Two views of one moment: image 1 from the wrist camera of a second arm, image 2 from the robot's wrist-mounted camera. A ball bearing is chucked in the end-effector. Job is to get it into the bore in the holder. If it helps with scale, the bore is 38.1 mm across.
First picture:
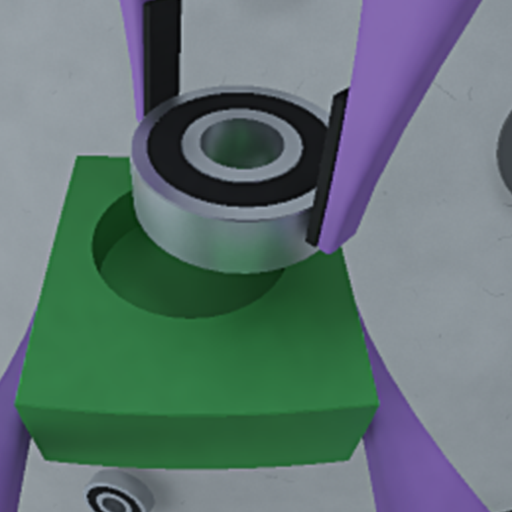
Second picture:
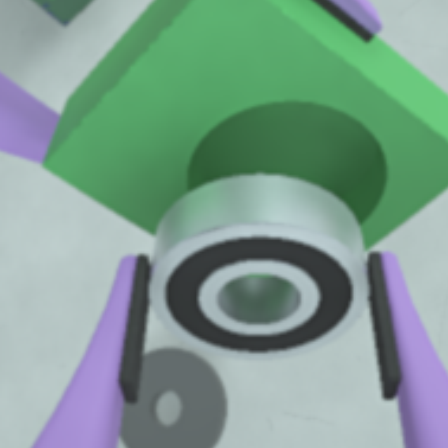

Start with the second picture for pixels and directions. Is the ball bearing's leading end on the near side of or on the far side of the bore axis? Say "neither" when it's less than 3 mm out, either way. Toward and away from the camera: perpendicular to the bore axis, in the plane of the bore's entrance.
Far side

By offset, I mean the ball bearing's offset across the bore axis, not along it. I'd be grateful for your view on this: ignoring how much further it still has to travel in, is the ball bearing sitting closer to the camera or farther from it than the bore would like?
farther
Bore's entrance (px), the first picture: (190, 239)
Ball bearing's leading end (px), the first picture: (239, 193)
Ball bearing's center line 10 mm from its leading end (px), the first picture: (241, 149)
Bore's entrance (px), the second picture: (287, 183)
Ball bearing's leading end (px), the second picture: (258, 252)
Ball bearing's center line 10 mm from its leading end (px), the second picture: (259, 293)
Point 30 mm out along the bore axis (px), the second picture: (295, 306)
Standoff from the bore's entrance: 11.5 mm
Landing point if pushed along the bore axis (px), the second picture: (258, 209)
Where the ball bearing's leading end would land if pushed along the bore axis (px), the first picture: (236, 237)

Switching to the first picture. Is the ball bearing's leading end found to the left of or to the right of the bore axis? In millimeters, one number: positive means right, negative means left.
+8.7

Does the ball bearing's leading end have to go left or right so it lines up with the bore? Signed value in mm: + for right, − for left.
-8.7
